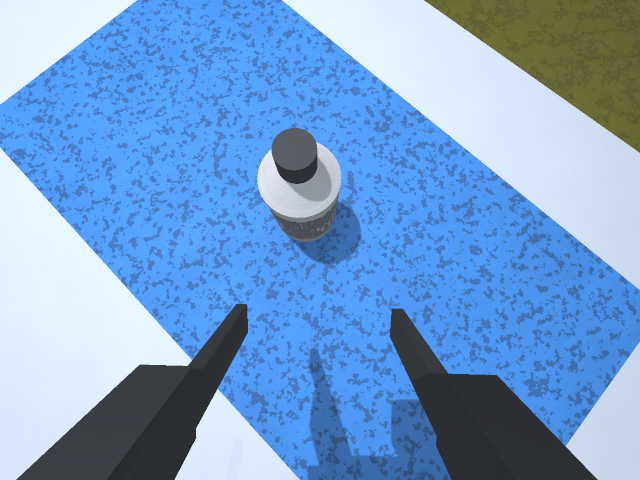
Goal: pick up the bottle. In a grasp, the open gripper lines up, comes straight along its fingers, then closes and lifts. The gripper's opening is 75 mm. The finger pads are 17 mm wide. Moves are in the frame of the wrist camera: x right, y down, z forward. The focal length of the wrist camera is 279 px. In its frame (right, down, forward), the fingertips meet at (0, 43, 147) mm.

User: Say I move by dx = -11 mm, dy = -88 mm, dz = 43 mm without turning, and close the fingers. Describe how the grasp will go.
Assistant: It's held firmly, and lifts cleanly.
